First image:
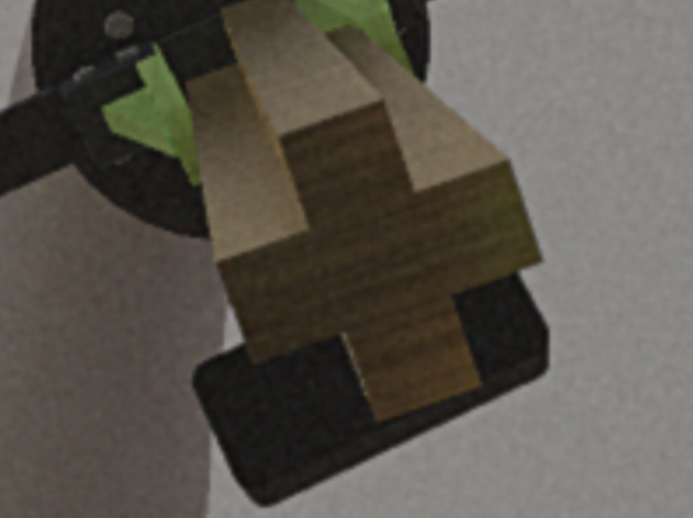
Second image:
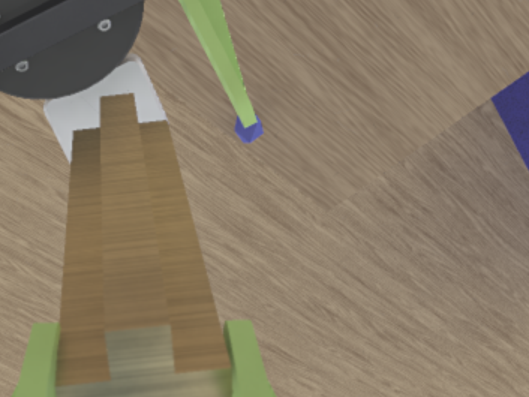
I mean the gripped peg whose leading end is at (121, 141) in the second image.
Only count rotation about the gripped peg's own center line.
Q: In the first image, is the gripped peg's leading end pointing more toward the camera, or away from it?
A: Toward
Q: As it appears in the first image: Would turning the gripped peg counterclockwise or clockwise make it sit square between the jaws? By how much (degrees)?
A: 5° counterclockwise
